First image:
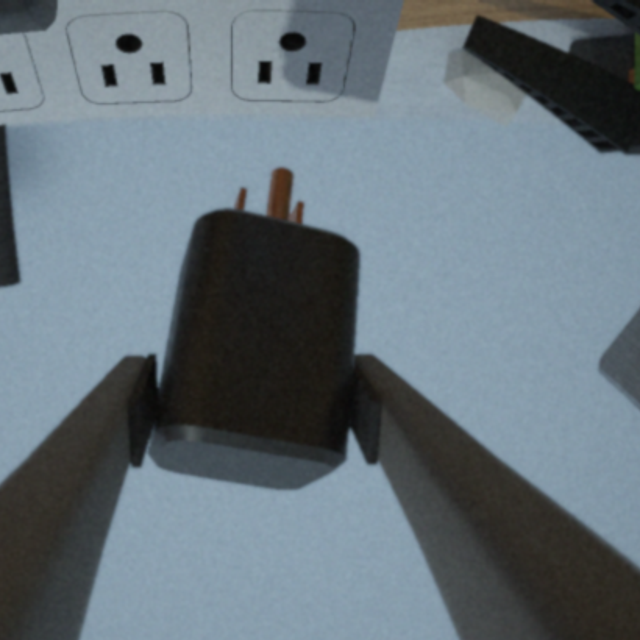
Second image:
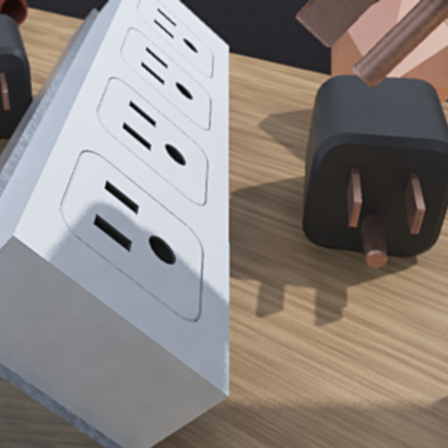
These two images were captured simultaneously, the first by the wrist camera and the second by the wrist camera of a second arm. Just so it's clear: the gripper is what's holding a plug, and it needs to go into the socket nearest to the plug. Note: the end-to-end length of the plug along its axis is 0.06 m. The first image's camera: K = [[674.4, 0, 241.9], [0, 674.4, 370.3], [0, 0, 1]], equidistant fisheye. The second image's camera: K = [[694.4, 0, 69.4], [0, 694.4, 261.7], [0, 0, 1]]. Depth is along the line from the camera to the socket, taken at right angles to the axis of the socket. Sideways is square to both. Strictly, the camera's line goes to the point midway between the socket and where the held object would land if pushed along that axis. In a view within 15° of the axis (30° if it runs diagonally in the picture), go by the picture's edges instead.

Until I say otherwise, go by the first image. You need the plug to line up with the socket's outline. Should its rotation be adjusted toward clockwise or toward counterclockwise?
It should be adjusted toward counterclockwise.
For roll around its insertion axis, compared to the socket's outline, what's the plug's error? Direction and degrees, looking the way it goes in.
Clockwise 12°
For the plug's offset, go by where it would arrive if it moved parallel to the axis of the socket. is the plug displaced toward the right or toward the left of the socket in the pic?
toward the left
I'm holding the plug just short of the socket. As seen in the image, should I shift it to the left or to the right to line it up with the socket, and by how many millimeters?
To the right, 5.5 mm
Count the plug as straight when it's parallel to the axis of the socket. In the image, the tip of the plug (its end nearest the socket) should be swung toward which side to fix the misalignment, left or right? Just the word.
left
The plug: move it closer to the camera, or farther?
Farther
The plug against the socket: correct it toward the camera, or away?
away
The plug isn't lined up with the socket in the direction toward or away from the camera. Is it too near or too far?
Too near
